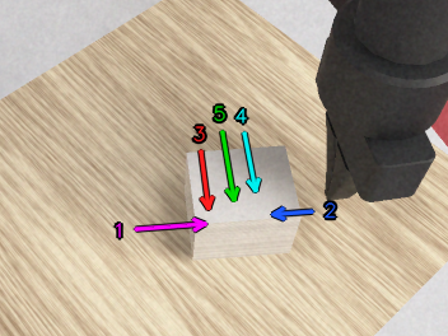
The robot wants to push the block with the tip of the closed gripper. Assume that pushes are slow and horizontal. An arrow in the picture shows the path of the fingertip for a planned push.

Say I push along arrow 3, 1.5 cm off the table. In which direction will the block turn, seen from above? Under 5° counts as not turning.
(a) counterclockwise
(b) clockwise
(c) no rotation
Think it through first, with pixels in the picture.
The push goes from [200, 151] to [208, 208].
In the picture, it goes mostly down.
The center of mass is at [238, 203]. Projected to the push's height, it's at [237, 212].
The push's line passes left of the center of mass.
Pushing down, left of the center of mass, turns it counterclockwise.
Answer: a
